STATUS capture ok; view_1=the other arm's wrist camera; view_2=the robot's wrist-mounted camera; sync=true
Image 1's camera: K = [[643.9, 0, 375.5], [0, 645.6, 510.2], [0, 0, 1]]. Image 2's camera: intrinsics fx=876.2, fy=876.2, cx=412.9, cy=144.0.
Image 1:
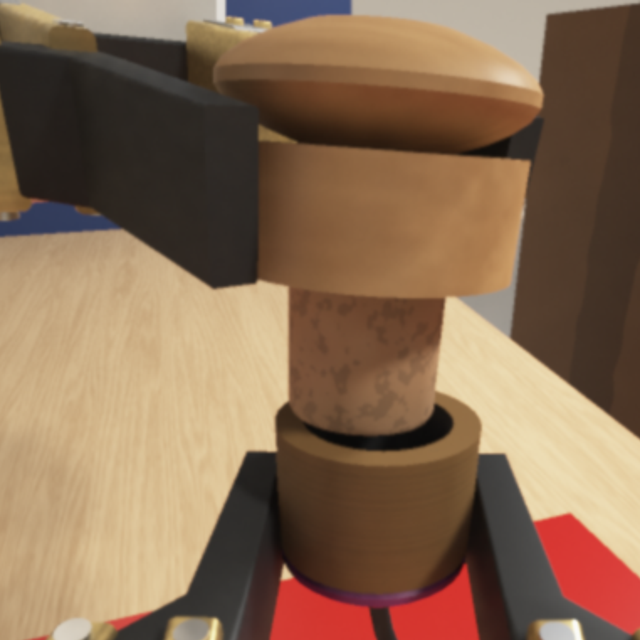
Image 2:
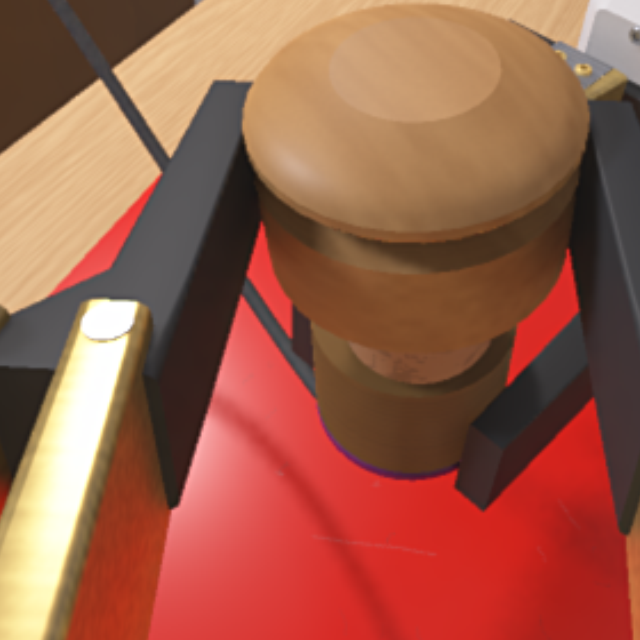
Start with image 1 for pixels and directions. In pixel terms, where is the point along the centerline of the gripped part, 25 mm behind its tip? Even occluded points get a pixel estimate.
[369, 260]
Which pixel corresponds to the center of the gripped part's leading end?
[360, 408]
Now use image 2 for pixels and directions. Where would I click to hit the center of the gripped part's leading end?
[419, 321]
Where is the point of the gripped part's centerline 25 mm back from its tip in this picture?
[417, 222]
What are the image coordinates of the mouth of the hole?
[414, 305]
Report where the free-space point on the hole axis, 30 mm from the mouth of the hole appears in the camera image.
[421, 184]
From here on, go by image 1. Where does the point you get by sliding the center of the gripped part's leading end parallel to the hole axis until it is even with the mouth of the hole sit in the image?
[360, 412]
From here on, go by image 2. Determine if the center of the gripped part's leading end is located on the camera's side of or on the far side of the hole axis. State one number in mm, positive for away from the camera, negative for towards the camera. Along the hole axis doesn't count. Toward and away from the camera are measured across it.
-3.9
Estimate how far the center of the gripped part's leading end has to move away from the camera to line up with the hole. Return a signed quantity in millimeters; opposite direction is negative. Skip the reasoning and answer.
3.9
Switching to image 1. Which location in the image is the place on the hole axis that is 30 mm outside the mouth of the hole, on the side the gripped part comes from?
[384, 236]
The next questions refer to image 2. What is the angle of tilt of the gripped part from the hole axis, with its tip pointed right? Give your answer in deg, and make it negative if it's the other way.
3
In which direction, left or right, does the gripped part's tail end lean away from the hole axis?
left
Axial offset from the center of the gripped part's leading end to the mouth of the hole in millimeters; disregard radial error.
0.8 mm
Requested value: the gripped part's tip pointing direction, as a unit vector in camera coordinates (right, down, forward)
[0.02, 0.74, 0.67]
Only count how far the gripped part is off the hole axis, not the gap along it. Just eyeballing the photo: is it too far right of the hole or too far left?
It's too far right.
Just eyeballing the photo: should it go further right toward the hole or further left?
It should go further left.
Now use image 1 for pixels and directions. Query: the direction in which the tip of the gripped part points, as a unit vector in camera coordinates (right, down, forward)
[-0.07, 0.87, 0.49]
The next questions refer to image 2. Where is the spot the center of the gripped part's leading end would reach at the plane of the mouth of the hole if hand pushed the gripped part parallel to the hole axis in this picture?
[419, 323]
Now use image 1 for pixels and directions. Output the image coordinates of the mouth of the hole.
[378, 418]
